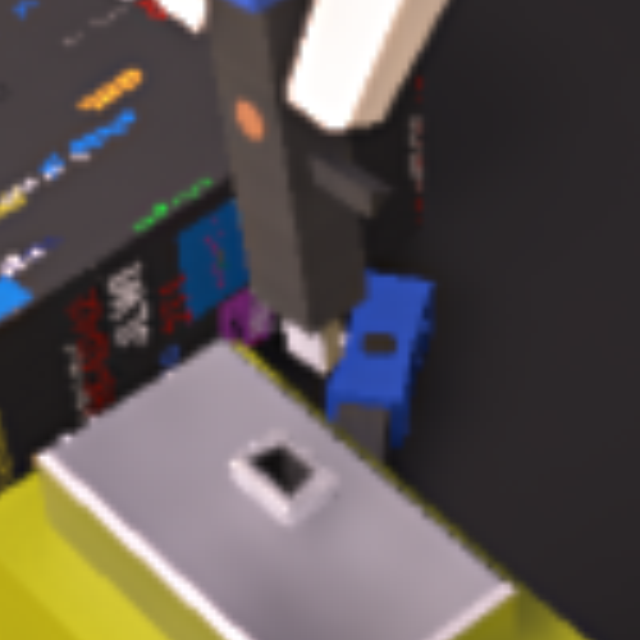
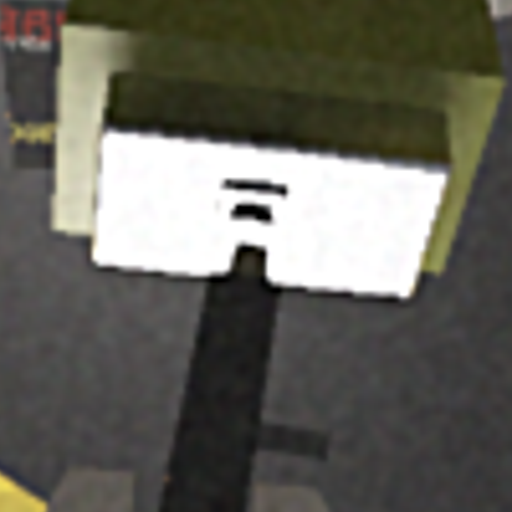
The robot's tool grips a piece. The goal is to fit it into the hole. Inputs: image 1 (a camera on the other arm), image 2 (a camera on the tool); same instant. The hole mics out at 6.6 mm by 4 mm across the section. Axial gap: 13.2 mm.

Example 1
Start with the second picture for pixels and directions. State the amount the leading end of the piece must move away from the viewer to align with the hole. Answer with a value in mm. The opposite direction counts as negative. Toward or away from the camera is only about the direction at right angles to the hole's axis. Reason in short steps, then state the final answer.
The second picture: tip at (251, 249), hole at (252, 211)
The first picture: tip at (319, 355), hole at (283, 467)
Let g be the gap along the axis, d the offset away from the second picture's camera, and s the offset to the right in the second picture
s ≈ 0.2 mm
In the second picture it looks 4.8 mm out along the axis: 0.7 g + 0.72 d = 4.8
In the first picture it looks 11.5 mm out along the axis: 0.63 g - 0.53 d - 0.57 s = 11.5
Solving: g = 13.2 mm, d = -6.2 mm
Final answer: 6.2

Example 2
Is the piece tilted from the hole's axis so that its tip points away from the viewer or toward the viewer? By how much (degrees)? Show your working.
If it were straight, the piece would be seen about 46° from end-on
It's seen about 45° from end-on
Its rear end leans 46 - 45 = 1° toward the viewer, so its tip points away from the viewer
Final answer: 1° away

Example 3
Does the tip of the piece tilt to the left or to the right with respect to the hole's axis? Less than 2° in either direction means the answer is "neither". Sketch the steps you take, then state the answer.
Tip at (251, 249)
30 mm back along its center line: (217, 433)
If it were straight, that would be at (244, 437)
The difference has a component of 27.3 px to the left
At about 8.79 px/mm, that's 27.3 / 8.79 = 3.1 mm
Its rear end leans asin(3.1 / 30) = 6° that way, so its tip points to the right
Final answer: right

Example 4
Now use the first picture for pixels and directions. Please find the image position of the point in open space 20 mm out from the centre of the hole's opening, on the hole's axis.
(274, 344)

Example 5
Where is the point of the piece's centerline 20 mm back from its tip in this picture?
(298, 211)

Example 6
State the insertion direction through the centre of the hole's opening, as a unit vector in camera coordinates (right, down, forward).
[-0.04, 0.64, 0.77]

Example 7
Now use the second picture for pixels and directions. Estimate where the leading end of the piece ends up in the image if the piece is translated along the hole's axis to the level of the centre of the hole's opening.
(254, 179)

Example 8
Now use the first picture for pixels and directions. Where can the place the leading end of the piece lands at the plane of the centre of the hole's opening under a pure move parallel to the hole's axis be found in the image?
(323, 435)

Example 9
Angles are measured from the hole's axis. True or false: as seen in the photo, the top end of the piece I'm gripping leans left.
True

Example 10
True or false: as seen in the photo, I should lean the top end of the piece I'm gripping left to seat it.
False

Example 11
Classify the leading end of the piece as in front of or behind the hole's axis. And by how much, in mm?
4.1 mm behind
